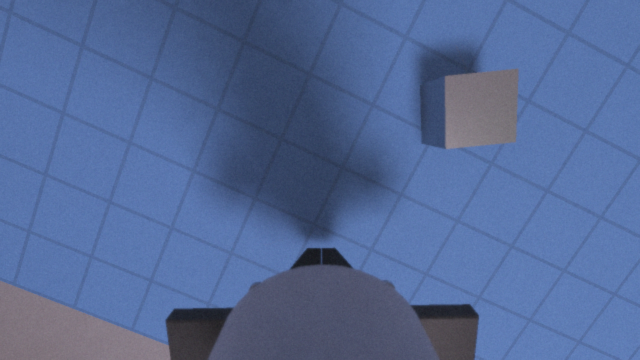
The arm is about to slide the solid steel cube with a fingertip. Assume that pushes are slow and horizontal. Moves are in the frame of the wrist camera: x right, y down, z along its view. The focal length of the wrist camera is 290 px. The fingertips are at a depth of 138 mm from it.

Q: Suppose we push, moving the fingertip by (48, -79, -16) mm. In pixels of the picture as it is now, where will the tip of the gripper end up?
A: (435, 79)

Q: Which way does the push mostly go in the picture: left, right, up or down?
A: up

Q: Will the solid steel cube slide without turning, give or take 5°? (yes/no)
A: no

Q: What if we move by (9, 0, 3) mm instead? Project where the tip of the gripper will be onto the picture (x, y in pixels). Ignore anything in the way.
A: (340, 253)

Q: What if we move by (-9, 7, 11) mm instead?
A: (303, 263)

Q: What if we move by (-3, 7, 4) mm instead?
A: (314, 267)
